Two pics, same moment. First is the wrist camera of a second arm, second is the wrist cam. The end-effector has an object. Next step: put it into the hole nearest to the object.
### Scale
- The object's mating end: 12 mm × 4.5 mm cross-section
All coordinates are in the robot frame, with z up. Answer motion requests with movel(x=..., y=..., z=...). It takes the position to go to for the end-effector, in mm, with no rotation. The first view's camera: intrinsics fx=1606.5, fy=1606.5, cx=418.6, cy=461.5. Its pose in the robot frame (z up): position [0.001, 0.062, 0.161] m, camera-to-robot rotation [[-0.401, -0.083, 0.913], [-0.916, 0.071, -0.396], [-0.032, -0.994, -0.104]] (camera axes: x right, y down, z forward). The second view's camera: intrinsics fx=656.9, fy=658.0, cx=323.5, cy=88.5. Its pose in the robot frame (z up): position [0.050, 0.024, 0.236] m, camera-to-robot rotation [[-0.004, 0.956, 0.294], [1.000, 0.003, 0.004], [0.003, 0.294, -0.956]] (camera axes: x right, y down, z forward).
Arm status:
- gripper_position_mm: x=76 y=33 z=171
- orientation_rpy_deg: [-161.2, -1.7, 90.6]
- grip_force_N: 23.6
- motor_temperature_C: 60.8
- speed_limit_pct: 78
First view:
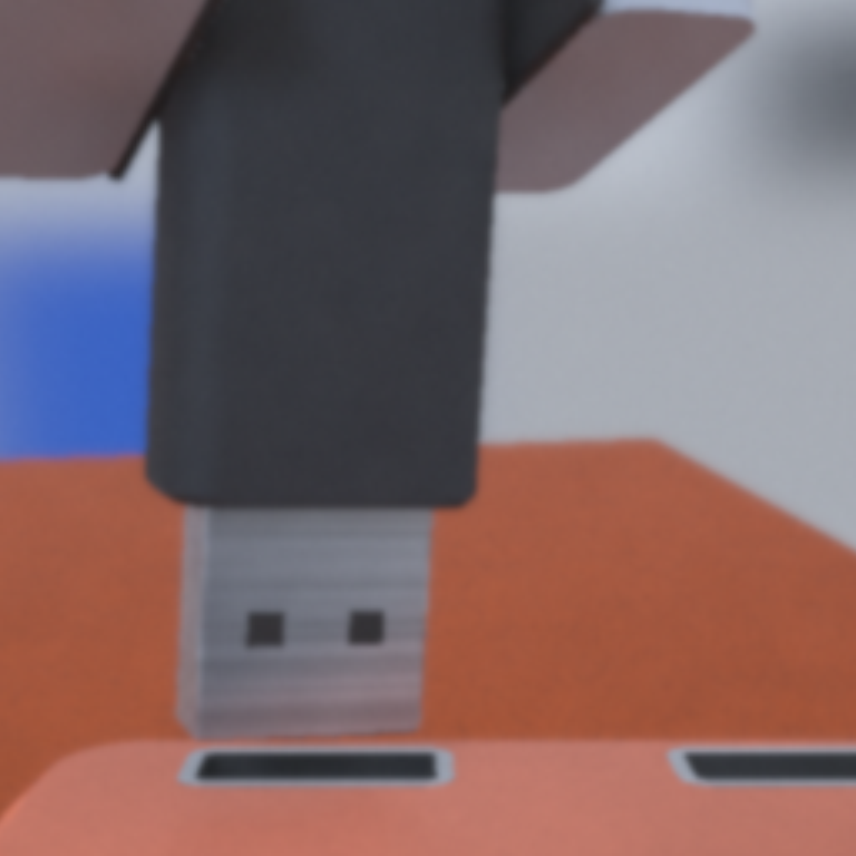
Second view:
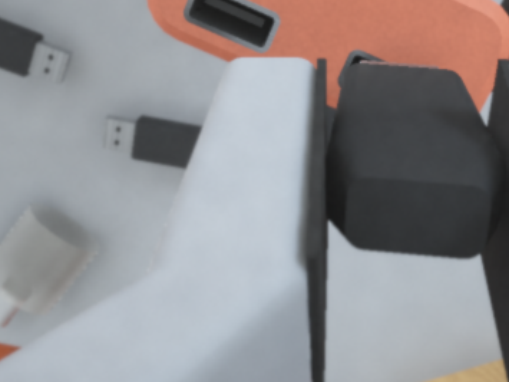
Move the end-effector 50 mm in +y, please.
movel(x=76, y=83, z=171)

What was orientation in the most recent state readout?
[-161.2, -1.7, 90.6]
